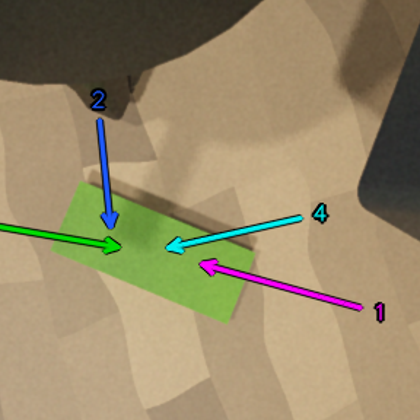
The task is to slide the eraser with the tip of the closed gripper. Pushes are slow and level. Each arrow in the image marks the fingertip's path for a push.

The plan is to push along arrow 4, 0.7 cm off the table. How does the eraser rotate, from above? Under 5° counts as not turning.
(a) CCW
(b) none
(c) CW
c
